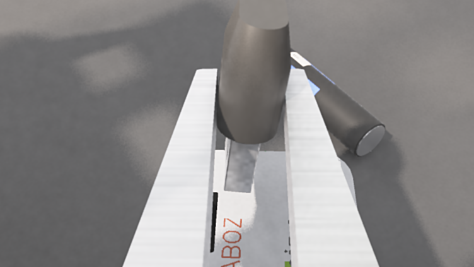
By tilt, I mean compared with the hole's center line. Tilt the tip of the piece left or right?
Right
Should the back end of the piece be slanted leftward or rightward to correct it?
It should be slanted leftward.
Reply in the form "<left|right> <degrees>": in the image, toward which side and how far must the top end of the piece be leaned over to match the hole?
left 8
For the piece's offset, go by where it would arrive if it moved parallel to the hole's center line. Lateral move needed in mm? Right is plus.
-6.7 mm
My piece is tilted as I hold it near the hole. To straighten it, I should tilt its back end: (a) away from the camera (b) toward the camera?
b
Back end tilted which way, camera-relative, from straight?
Away from the camera.
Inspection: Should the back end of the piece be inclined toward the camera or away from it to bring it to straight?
The back end should be inclined 7° toward the camera.
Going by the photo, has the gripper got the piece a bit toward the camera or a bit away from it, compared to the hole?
A bit away from the camera, 4.4 mm.
